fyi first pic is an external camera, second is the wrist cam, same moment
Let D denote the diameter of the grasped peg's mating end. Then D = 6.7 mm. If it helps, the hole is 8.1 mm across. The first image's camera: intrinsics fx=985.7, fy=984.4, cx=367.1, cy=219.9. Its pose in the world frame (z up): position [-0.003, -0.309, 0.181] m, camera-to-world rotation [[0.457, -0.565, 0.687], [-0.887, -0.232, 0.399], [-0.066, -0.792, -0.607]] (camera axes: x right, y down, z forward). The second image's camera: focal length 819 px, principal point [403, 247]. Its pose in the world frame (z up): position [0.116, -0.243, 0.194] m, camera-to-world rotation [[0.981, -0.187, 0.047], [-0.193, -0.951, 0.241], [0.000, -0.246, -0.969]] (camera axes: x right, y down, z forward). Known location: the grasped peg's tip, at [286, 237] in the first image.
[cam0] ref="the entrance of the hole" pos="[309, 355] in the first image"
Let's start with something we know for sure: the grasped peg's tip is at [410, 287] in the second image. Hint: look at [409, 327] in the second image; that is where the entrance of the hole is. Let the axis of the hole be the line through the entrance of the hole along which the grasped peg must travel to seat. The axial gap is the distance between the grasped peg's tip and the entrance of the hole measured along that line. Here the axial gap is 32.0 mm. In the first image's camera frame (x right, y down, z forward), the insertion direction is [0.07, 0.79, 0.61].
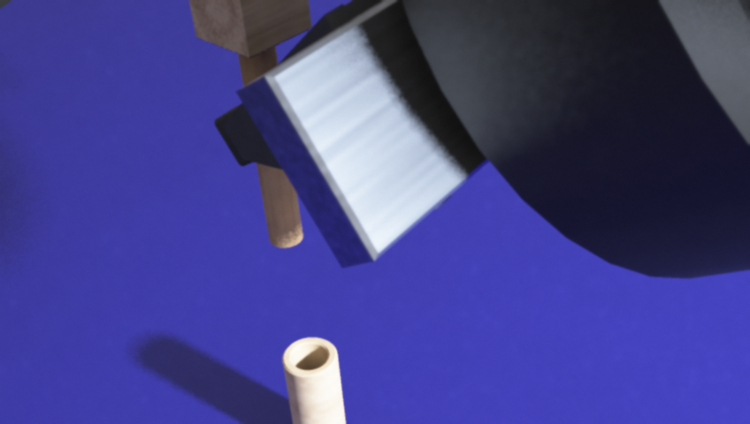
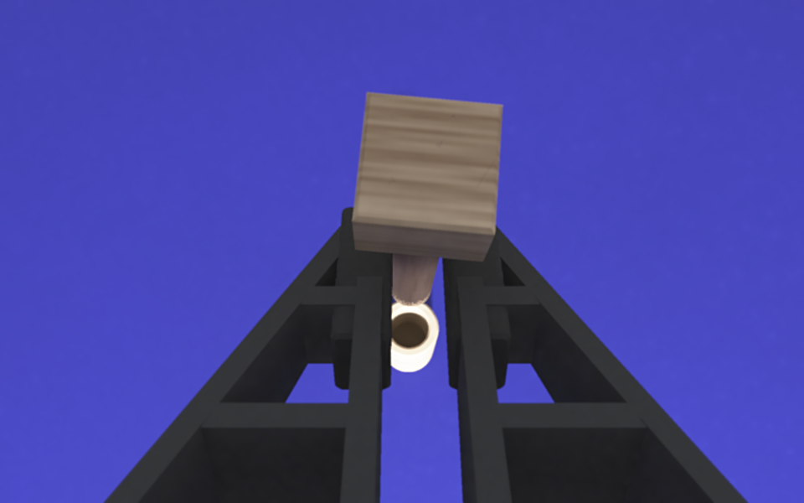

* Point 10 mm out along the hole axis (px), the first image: [304, 322]
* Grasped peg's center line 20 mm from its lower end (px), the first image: [272, 151]
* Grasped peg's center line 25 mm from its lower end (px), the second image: [417, 243]
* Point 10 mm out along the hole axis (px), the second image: [409, 319]
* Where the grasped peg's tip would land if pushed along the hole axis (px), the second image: [409, 318]
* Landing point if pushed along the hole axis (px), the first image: [303, 351]

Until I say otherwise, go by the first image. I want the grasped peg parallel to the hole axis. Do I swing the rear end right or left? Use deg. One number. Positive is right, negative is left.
0.4

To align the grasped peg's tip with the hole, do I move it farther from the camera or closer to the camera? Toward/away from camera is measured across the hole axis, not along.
Closer

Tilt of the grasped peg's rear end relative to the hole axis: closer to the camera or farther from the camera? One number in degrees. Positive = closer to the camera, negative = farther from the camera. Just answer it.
-2.6
